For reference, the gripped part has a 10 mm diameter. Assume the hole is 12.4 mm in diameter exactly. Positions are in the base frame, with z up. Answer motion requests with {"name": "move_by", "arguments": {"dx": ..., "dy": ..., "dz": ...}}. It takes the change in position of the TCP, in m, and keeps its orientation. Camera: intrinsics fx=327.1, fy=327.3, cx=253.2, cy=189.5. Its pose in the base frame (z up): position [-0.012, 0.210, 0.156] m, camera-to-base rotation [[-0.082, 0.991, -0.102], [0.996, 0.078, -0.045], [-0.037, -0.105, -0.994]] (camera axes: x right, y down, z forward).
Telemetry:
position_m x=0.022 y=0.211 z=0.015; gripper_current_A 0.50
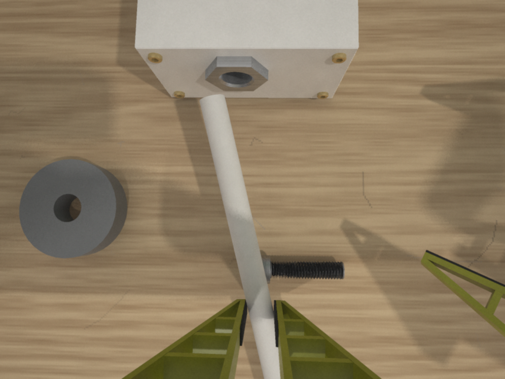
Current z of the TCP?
0.015 m
